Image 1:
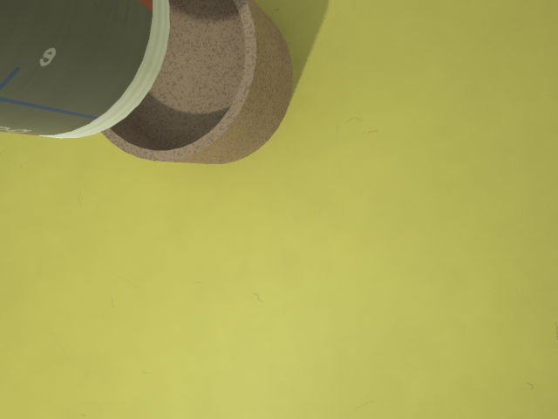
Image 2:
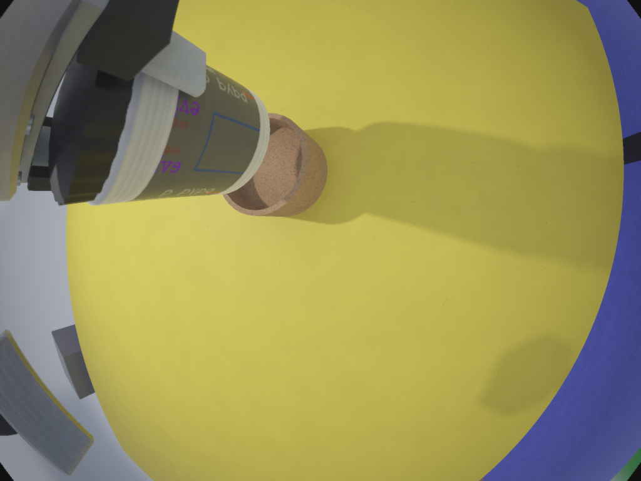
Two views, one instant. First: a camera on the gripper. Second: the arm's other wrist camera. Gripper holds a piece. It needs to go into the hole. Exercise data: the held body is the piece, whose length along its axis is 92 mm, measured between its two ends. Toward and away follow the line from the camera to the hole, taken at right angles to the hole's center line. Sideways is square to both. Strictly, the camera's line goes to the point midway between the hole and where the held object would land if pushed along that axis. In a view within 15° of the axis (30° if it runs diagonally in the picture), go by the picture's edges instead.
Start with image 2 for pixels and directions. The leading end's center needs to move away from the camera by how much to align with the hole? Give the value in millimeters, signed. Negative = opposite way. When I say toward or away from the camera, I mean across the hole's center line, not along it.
-4.2

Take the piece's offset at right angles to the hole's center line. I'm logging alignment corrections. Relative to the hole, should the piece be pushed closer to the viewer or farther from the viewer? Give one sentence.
It should be pushed closer to the viewer.

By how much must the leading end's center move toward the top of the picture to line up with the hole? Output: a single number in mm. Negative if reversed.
-5.4

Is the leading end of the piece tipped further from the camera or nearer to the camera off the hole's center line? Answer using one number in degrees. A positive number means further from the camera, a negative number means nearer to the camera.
+4

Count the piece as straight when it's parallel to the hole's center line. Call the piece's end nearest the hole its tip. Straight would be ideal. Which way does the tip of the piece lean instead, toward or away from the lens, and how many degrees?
Away from the lens, 4°
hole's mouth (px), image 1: [160, 57]
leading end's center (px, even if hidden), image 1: [68, 26]
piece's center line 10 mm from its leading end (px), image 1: [44, 13]
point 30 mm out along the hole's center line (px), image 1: [103, 31]
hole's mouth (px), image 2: [257, 162]
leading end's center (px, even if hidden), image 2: [223, 139]
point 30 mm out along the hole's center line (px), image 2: [231, 152]
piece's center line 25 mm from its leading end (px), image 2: [193, 132]
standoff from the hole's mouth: 36.5 mm
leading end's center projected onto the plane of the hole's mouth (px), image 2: [256, 153]
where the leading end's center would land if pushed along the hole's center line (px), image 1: [144, 58]

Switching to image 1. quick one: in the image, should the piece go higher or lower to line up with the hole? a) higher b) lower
a

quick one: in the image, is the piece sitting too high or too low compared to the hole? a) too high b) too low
b
